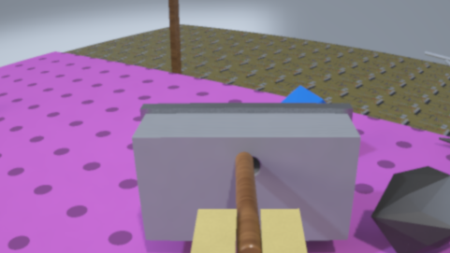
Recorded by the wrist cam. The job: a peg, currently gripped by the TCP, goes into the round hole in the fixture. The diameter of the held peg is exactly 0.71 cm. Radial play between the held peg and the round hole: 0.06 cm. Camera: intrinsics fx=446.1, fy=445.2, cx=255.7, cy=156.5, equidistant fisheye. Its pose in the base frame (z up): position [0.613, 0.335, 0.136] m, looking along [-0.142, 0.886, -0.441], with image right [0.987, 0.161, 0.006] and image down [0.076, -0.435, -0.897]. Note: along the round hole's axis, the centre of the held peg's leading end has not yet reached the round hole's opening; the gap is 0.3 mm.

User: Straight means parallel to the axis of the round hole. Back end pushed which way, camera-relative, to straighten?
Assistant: Away from the camera.
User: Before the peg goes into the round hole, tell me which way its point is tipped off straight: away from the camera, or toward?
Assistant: Away
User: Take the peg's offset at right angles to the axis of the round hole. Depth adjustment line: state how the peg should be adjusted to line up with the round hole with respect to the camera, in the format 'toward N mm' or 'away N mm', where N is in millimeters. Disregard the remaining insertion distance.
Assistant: away 3 mm
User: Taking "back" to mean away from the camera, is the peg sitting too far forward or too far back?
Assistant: too far forward
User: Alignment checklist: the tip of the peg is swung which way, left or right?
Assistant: left
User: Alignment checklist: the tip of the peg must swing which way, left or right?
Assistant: right
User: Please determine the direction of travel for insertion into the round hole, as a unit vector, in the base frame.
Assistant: [-0.18, 0.98, 0.00]
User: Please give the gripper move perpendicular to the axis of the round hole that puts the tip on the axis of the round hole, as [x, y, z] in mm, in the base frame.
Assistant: [2.5, 0.5, -3.3]
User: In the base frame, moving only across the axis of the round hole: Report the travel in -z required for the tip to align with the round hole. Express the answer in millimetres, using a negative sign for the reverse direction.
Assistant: +3
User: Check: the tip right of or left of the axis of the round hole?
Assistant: Left
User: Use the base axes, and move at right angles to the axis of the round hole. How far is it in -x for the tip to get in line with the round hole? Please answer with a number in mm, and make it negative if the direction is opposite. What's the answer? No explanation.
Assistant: -3
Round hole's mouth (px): [250, 166]
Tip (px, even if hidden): [244, 159]
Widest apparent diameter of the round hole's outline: 20 px
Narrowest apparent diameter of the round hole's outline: 18 px
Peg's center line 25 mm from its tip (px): [245, 188]
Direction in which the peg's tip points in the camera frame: [-0.05, -0.40, 0.91]
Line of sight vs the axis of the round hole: 27°
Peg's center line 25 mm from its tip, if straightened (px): [243, 191]
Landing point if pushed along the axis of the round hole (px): [244, 159]
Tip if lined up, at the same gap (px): [250, 166]
